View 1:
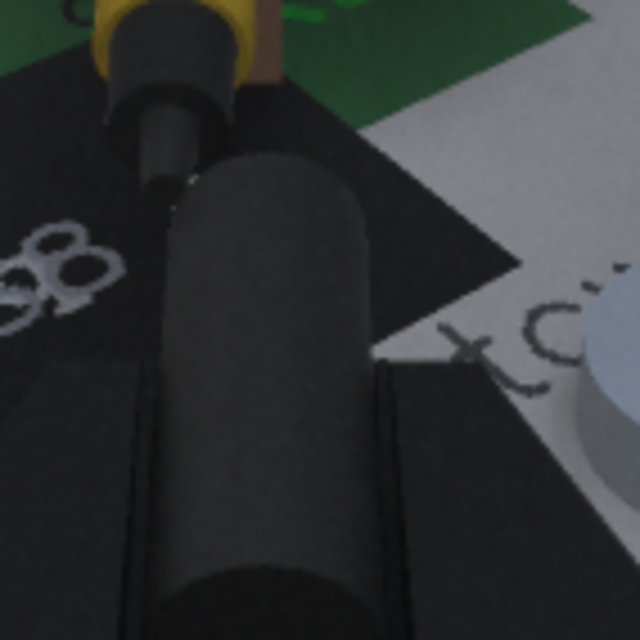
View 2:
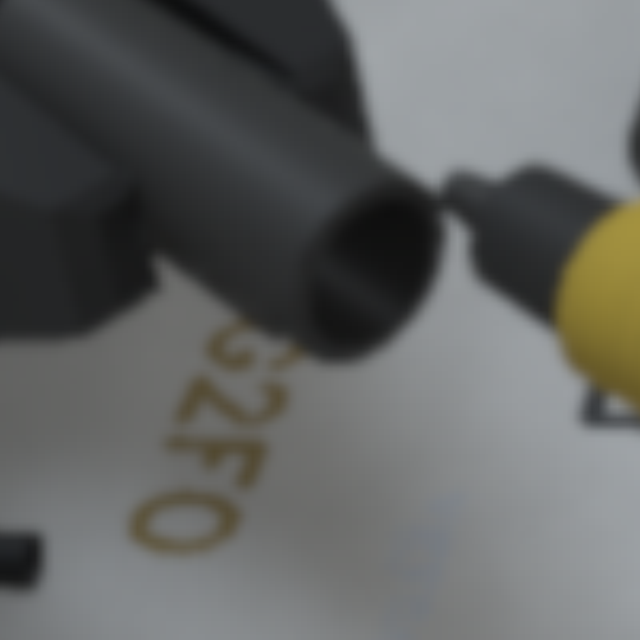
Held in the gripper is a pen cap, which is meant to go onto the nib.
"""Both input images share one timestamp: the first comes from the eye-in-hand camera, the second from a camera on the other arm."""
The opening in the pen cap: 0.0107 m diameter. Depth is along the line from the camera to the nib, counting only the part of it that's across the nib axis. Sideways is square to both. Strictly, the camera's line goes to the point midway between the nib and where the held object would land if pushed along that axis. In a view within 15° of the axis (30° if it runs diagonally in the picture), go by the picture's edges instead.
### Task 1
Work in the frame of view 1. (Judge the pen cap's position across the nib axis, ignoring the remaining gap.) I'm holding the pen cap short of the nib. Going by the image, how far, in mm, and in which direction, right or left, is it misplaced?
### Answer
7 mm, right
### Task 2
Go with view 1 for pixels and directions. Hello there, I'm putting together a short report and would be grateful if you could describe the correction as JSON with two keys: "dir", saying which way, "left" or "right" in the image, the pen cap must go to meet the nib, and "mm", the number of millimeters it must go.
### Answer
{"dir": "left", "mm": 7}
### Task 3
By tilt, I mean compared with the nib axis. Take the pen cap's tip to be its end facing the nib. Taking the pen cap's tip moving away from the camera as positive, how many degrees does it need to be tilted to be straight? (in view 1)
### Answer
-3°
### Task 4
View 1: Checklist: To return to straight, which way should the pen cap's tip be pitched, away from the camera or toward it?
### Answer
The tip should be pitched 3° toward the camera.
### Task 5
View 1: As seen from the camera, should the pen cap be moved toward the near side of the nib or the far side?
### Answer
near
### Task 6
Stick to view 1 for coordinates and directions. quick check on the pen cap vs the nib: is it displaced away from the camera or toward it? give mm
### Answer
away from the camera, 3 mm
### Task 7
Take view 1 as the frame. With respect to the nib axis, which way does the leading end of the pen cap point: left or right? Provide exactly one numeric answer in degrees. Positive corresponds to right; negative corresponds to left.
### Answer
0
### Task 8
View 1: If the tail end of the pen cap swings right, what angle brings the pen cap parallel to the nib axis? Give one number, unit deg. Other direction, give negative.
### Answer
0
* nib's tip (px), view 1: [164, 191]
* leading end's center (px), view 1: [267, 231]
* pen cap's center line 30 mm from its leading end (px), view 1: [265, 549]
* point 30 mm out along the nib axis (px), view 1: [143, 524]
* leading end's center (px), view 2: [372, 272]
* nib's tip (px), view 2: [454, 189]
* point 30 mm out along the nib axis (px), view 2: [190, 37]
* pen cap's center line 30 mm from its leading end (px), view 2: [111, 92]
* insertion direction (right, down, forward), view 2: [0.66, 0.23, -0.72]
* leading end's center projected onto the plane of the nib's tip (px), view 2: [378, 276]
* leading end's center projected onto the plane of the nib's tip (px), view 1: [267, 225]
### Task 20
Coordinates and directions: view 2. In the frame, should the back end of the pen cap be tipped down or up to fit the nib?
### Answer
down
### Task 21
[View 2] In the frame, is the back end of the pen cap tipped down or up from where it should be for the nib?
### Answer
up
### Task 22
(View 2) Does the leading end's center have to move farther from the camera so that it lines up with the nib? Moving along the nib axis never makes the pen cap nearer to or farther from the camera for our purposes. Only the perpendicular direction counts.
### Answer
yes
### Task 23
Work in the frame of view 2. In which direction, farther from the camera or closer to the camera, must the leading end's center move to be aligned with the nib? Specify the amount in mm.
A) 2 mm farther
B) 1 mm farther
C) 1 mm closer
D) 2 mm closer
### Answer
A
